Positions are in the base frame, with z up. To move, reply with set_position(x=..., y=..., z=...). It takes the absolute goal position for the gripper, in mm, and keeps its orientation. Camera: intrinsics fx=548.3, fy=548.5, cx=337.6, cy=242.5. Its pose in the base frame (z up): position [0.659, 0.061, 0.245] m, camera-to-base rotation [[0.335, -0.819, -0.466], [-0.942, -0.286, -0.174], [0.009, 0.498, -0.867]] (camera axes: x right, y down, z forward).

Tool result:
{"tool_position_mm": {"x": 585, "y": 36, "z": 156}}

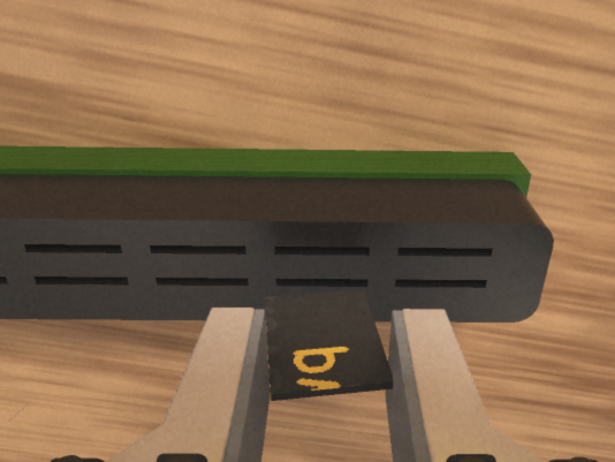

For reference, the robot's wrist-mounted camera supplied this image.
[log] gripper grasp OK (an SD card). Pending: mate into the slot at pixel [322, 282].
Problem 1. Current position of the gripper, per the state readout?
{"x": 585, "y": 36, "z": 156}

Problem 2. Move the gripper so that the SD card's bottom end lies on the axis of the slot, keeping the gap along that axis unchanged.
set_position(x=581, y=33, z=156)
